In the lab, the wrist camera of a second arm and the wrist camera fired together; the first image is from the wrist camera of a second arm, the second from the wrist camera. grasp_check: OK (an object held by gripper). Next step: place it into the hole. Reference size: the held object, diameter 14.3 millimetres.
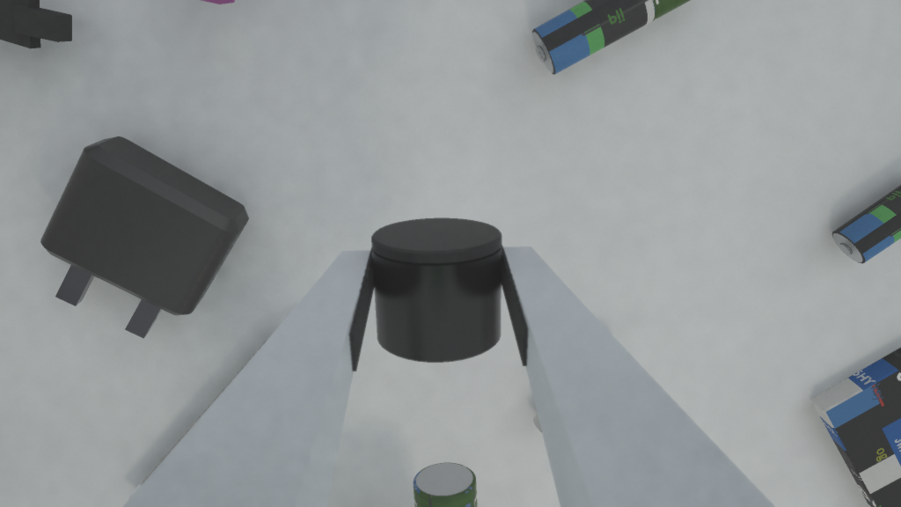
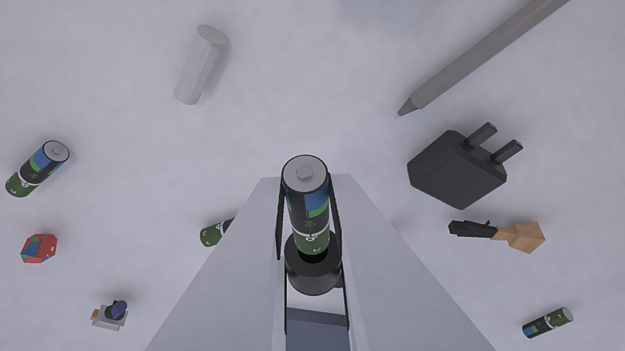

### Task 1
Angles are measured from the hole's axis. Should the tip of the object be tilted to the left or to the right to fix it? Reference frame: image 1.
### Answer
The tip should be tilted to the right.

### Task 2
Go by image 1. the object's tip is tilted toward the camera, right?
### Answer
no

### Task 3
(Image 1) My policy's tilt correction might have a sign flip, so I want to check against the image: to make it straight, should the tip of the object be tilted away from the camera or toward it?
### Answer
The tip should be tilted toward the camera.

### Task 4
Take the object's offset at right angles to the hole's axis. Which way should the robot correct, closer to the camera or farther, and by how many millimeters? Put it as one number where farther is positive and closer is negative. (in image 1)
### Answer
+10.7 mm
